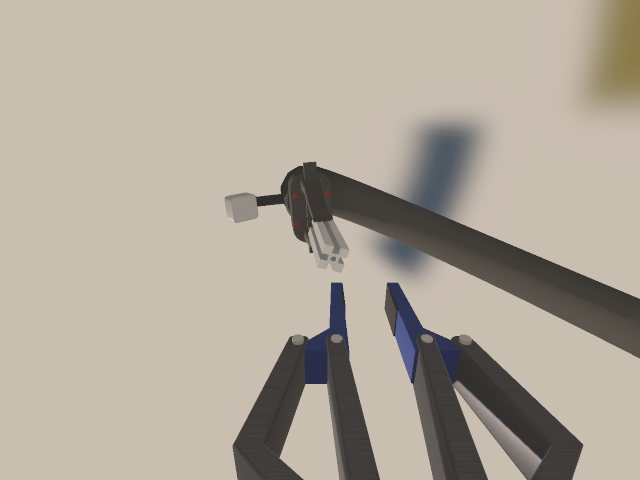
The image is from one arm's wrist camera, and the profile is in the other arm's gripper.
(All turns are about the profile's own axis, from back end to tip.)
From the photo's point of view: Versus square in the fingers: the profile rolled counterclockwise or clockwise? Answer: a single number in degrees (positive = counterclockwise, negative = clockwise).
-20
